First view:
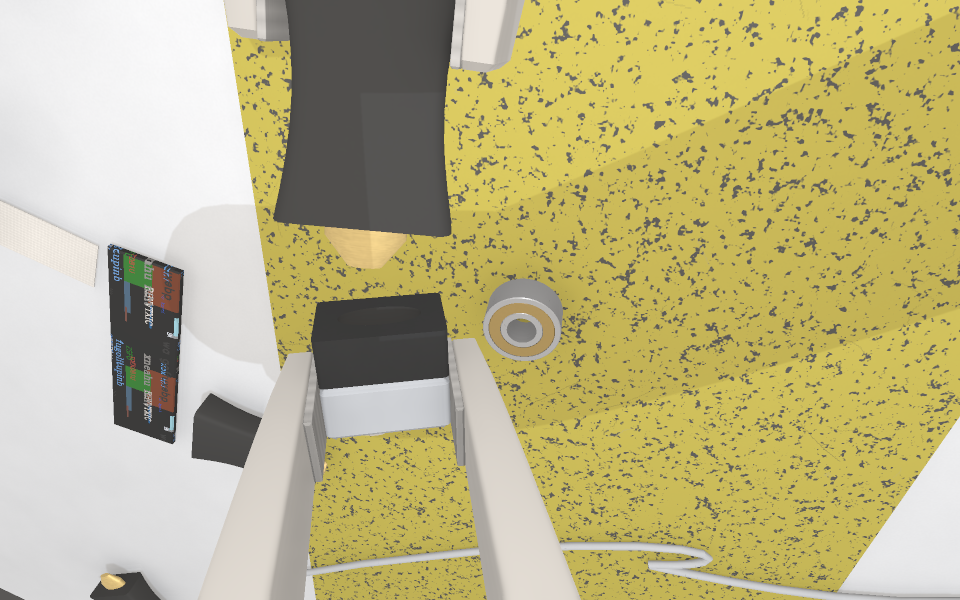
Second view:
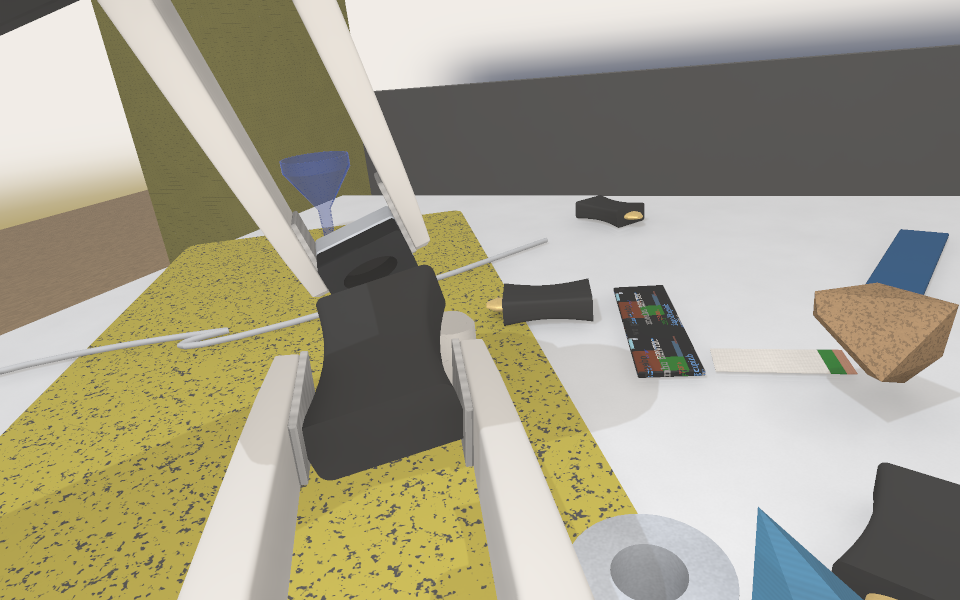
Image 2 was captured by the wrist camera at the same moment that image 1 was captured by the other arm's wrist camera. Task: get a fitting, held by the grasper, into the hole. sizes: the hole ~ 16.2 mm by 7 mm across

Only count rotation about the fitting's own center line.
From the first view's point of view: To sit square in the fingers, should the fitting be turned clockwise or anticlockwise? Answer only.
clockwise
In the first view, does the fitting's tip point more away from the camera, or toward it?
away
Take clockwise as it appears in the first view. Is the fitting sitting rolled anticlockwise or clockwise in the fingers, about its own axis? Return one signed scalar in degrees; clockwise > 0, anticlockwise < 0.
-16
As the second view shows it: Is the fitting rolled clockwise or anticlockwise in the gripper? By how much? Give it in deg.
anticlockwise, 16 degrees
